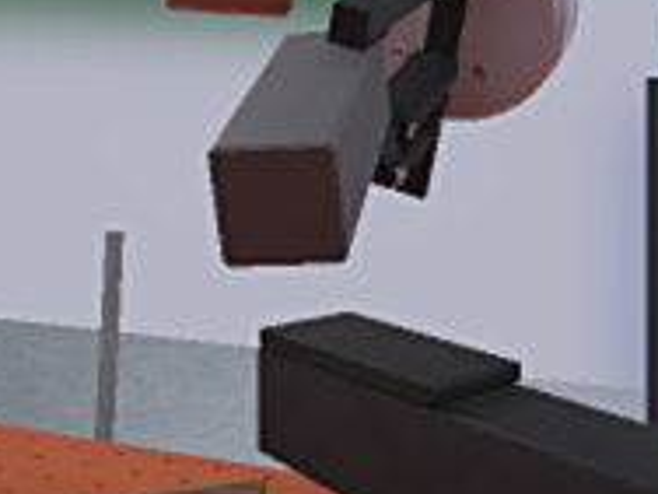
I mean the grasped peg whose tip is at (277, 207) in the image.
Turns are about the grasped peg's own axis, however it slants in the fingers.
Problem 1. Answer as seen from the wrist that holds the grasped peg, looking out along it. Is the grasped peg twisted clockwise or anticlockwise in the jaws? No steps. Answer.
clockwise
